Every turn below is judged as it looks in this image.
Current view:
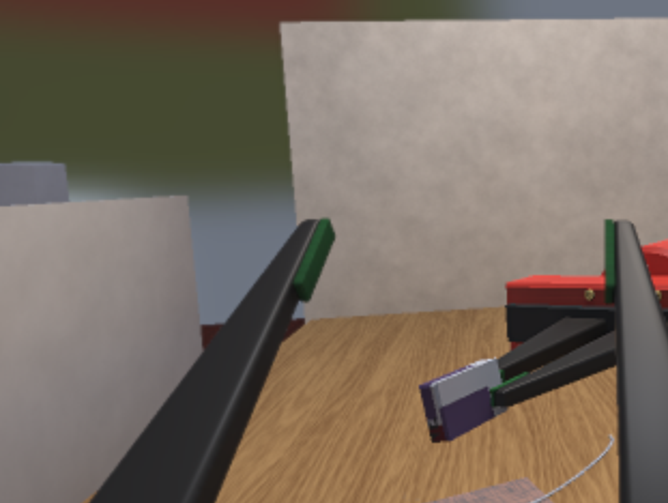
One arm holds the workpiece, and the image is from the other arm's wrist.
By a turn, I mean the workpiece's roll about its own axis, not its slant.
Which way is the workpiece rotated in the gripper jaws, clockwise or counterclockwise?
counterclockwise
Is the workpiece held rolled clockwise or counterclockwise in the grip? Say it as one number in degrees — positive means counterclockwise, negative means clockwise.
11
